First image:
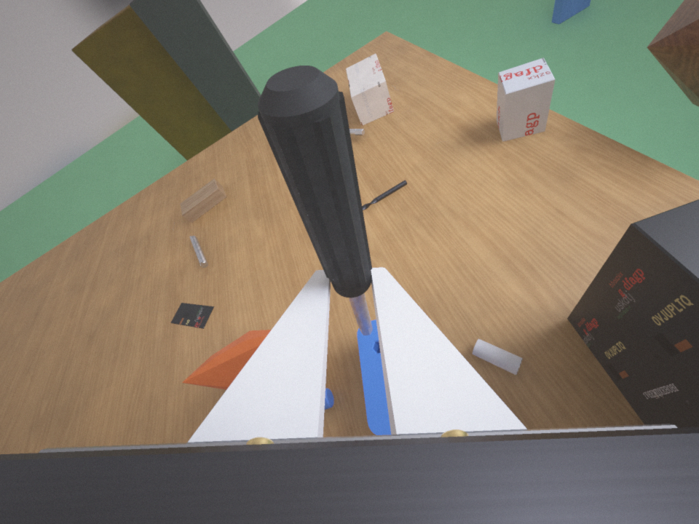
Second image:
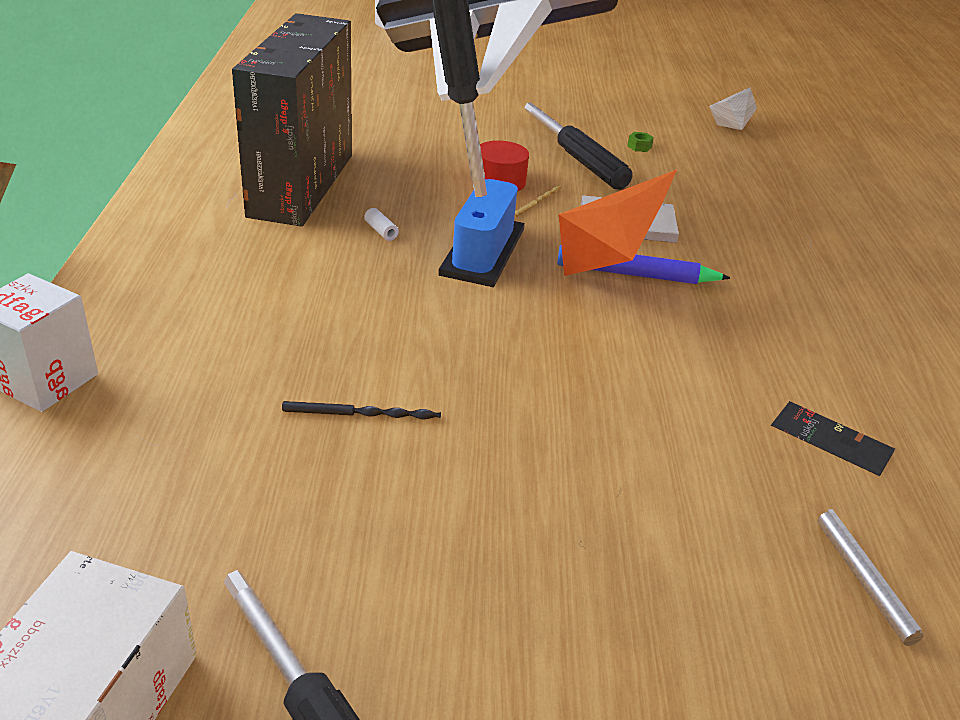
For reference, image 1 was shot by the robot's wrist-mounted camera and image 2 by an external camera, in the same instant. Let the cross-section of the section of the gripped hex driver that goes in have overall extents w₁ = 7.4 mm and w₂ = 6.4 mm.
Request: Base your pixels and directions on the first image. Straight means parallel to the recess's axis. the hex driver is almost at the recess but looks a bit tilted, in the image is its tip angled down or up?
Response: its tip is angled down.
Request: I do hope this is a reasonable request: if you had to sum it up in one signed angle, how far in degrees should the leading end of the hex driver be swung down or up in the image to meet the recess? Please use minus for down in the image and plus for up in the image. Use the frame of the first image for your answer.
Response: +2°
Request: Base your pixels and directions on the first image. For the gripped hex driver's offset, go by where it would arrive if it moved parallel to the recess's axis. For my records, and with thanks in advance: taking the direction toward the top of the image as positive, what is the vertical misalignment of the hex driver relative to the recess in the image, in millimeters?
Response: +6 mm
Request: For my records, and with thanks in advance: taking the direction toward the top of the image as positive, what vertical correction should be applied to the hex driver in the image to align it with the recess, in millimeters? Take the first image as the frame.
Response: -6 mm
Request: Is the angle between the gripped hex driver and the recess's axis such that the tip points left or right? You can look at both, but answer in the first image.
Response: left
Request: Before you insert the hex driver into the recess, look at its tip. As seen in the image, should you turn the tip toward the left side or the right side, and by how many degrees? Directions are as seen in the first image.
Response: The right side, 13 degrees
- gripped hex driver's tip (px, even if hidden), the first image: (366, 330)
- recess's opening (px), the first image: (378, 346)
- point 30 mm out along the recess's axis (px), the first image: (361, 331)
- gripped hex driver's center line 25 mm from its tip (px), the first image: (361, 312)
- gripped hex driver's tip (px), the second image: (481, 195)
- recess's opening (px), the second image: (479, 214)
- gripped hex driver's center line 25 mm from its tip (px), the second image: (474, 152)
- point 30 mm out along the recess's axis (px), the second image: (482, 165)
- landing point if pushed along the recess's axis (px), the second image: (479, 219)
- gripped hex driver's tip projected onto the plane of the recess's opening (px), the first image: (374, 337)
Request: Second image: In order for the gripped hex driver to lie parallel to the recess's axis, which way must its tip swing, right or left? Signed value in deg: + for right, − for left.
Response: -13
